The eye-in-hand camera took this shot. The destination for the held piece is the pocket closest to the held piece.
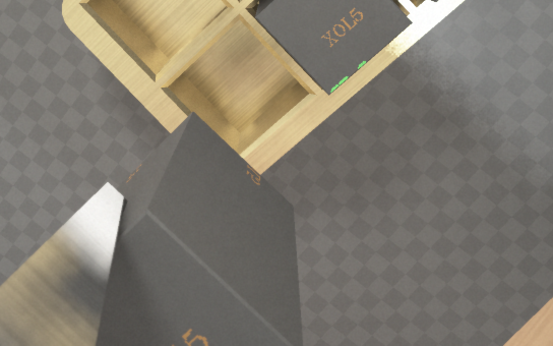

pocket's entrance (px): (237, 91)
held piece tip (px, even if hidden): (196, 203)
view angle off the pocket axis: 15 degrees
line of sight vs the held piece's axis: 26 degrees
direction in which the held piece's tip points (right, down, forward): [0.11, -0.17, 0.98]
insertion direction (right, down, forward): [0.11, -0.17, 0.98]

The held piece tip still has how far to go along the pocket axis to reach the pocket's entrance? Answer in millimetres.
Unclear when looking along the axis: roughly 63 to 89 mm. A look from the side would help.
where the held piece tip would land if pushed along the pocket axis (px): (221, 119)

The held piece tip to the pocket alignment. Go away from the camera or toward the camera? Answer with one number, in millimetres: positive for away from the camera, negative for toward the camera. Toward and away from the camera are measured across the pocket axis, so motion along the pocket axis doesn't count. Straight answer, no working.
-13.5

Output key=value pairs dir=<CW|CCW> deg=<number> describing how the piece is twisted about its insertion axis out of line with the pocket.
dir=CCW deg=3

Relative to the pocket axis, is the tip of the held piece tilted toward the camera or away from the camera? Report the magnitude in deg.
0 degrees
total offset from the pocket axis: 13.9 mm
